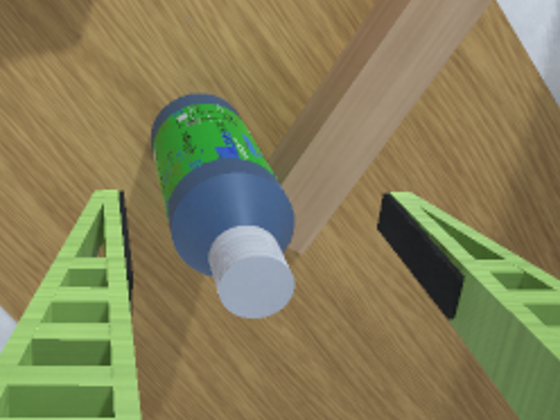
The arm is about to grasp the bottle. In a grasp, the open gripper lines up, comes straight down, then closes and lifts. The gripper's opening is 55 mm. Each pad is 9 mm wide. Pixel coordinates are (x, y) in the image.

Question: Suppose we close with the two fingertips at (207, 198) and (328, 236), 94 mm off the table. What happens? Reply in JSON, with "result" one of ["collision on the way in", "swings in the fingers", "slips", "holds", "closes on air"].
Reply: {"result": "collision on the way in"}
